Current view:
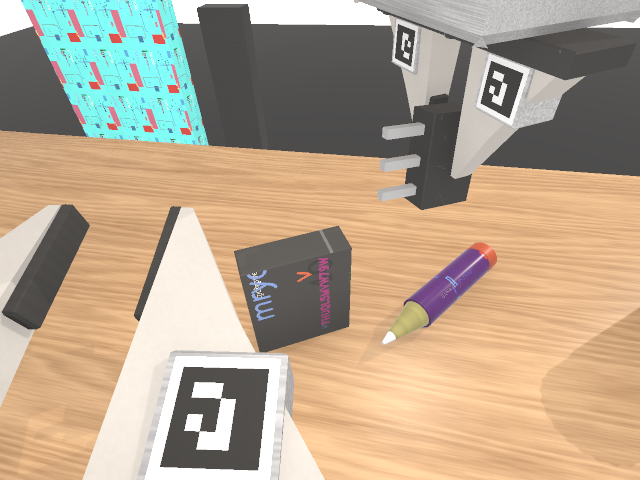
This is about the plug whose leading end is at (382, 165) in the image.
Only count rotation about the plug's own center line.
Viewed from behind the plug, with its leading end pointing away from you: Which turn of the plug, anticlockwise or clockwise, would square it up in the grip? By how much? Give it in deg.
anticlockwise, 8.4°
